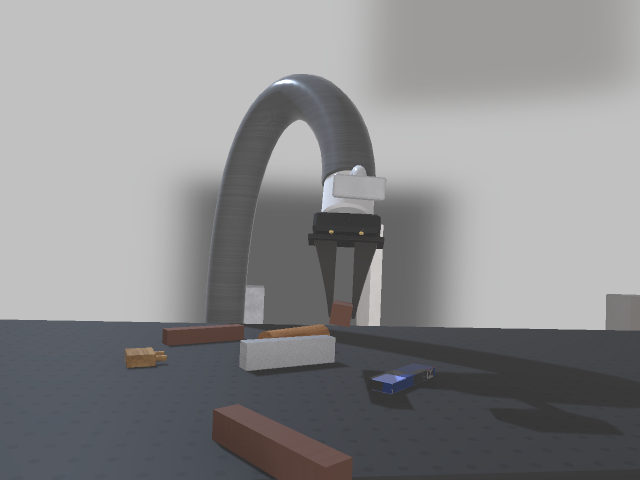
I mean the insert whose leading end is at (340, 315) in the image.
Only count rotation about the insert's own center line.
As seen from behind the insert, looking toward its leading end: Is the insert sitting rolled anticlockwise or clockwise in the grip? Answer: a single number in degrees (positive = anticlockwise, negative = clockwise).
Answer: +7
